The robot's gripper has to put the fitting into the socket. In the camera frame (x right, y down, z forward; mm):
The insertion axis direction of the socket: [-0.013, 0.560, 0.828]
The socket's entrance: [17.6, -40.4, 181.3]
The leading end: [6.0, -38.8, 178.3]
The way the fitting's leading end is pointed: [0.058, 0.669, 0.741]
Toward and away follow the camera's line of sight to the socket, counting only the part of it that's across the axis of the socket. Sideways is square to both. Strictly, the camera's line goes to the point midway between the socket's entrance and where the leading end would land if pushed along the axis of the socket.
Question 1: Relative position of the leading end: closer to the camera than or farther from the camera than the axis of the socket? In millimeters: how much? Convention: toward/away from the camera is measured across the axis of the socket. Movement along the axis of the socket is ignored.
Closer, 4.2 mm

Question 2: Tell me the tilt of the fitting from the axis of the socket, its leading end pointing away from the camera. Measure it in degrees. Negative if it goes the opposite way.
-8

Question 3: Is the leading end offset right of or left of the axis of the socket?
Left

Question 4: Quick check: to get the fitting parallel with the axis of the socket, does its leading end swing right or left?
Left
